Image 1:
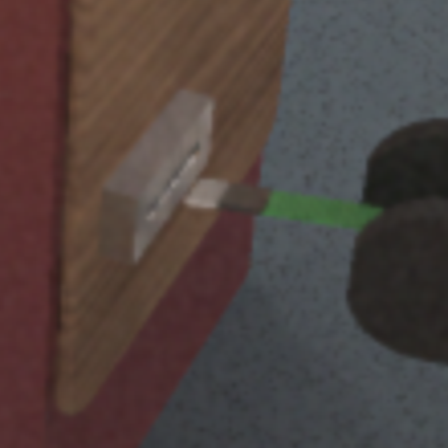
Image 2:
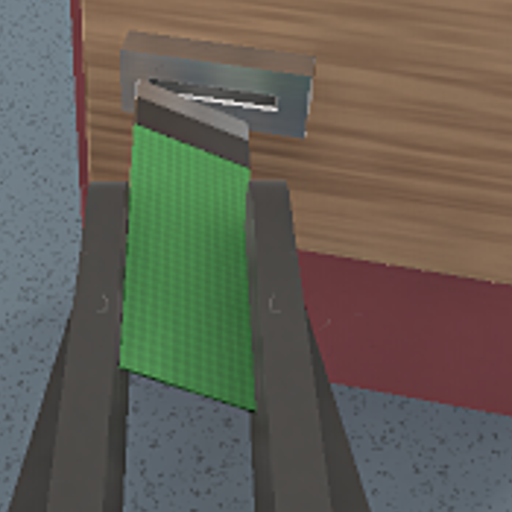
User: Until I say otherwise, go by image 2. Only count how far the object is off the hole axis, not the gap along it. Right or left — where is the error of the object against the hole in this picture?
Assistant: Left
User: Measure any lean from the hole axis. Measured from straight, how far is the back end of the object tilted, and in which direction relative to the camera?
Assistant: 3°, toward the camera
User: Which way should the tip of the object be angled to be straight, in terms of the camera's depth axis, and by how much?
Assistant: Toward the camera, 3°
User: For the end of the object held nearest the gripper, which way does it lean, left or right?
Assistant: right
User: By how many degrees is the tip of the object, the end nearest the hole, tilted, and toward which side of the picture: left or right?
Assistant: 12° to the left
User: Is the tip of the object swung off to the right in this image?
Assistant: No.
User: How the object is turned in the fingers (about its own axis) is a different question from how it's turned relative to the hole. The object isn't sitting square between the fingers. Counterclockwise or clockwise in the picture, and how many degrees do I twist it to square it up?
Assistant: Counterclockwise, 27°
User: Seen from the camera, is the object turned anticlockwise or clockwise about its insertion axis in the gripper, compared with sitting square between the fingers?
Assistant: Clockwise
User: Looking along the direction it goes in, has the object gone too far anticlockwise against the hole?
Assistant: No
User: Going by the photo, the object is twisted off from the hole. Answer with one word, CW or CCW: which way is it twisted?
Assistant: CW
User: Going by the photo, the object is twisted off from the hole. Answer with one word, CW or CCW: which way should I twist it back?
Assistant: CCW
